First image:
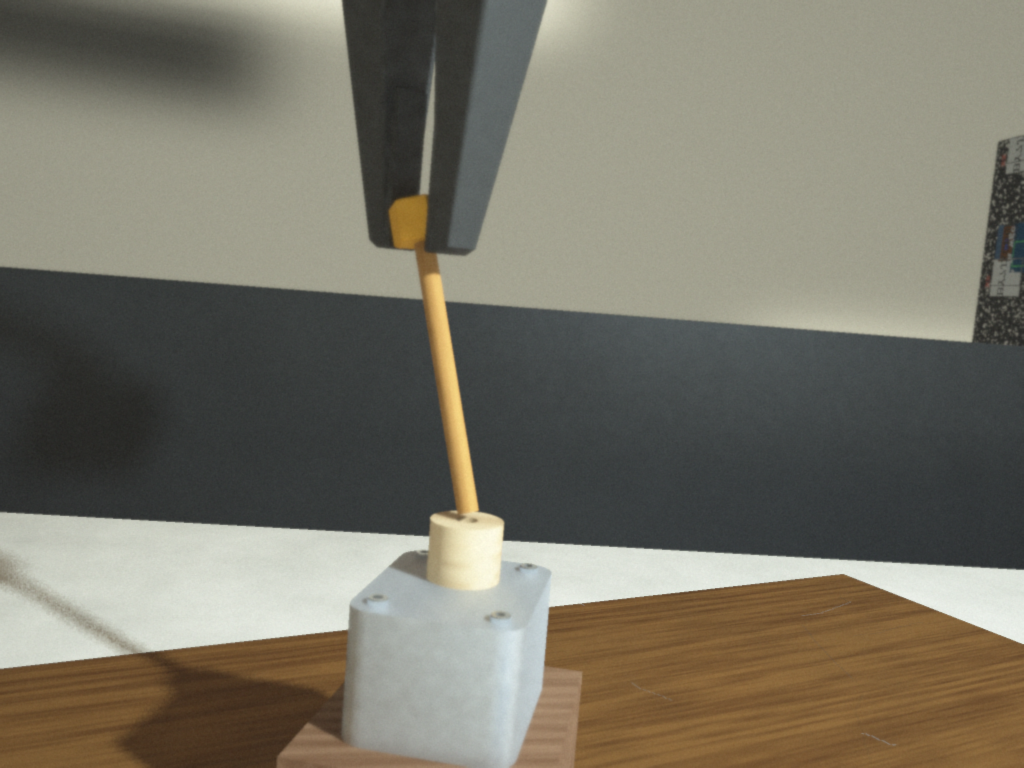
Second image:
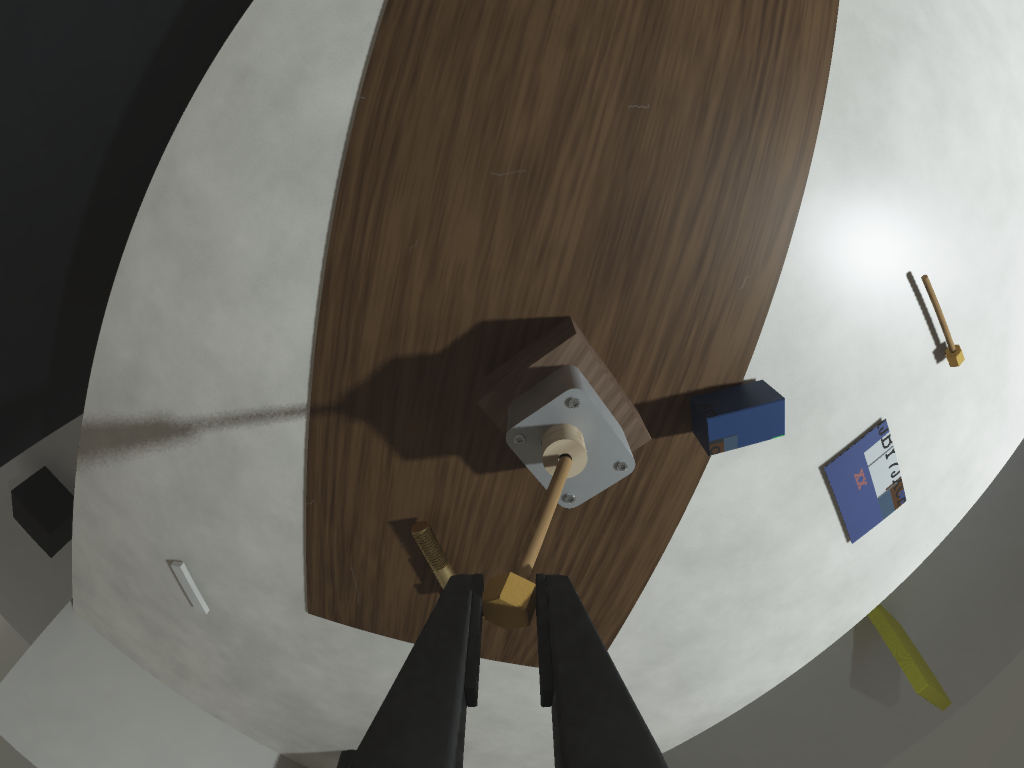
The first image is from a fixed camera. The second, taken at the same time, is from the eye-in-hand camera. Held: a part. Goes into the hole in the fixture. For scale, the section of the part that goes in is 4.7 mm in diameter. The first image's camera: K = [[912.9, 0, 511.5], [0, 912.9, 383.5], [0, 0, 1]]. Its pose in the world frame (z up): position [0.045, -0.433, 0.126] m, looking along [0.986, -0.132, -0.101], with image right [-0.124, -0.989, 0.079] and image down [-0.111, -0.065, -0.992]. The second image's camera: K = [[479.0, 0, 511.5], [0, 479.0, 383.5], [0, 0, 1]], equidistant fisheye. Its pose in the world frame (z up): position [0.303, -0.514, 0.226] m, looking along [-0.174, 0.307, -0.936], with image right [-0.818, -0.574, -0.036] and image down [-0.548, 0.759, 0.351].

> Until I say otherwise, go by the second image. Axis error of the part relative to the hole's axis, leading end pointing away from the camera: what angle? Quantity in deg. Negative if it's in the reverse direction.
-2

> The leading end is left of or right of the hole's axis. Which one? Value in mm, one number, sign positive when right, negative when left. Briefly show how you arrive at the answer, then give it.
Leading end at (565, 461), hole at (565, 459)
Gap along the axis ≈ 1.8 mm
Pushed straight in, it lands at (565, 459)
Its miss has a component of 0.1 px right
Scale that way ≈ 2.77 px/mm
Offset = 0.1 / 2.77 = 0.0 mm
Answer: 0.0

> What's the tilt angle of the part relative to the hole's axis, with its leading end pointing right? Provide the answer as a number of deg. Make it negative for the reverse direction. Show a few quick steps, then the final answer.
Leading end at (565, 461)
50 mm back along its center line: (526, 559)
If it were straight, that would be at (576, 553)
The difference has a component of 50.8 px left
At about 3.68 px/mm, that's 50.8 / 3.68 = 13.8 mm
Its rear end leans asin(13.8 / 50) = 16° that way, so its leading end points right
Answer: +16
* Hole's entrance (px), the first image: (467, 520)
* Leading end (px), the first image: (468, 512)
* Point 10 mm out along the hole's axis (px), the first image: (470, 475)
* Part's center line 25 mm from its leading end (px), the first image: (450, 401)
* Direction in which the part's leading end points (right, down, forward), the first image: [0.16, 0.99, -0.04]
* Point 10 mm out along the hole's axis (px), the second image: (566, 473)
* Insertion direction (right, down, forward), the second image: [0.04, -0.35, 0.94]
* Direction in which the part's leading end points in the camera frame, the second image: [0.30, -0.41, 0.86]
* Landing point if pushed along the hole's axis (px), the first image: (467, 520)
